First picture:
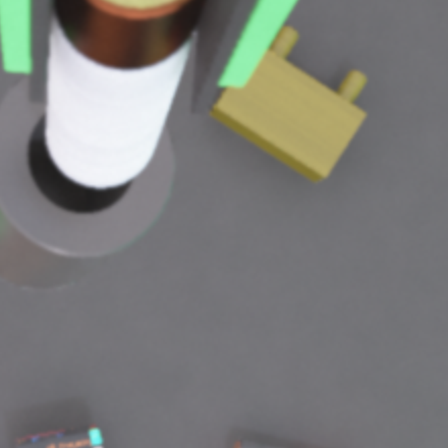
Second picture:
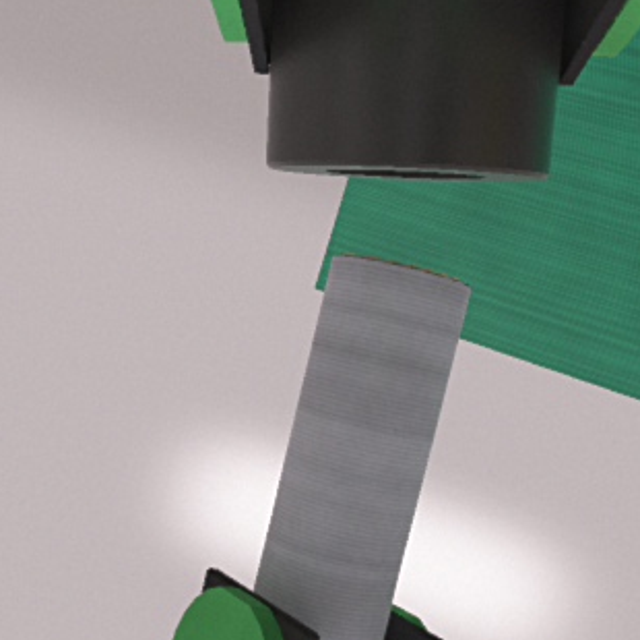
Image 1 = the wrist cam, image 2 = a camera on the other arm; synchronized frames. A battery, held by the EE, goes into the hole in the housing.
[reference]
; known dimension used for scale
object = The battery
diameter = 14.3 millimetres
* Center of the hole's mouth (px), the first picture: (82, 157)
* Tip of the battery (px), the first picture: (101, 132)
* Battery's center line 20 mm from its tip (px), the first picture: (113, 72)
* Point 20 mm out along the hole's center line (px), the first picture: (125, 108)
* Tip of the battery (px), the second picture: (402, 269)
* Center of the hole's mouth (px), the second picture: (405, 174)
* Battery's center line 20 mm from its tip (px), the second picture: (355, 462)
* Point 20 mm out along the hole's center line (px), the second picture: (392, 375)
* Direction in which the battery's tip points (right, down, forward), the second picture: [0.23, -0.97, -0.09]
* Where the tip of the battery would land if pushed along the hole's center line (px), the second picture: (409, 174)
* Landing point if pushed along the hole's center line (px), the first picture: (82, 154)

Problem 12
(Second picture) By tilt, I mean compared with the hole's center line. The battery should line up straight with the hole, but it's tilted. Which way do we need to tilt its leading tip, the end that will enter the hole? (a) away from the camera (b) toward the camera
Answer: b

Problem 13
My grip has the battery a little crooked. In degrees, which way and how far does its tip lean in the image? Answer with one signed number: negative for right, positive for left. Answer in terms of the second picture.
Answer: -10.0°

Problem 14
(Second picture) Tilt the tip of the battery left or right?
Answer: Left

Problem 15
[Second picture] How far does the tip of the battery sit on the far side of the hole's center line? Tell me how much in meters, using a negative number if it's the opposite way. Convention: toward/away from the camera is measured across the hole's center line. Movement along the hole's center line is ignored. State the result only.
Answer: -0.0004

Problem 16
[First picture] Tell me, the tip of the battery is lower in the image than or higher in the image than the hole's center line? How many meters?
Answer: 0.0005 m higher
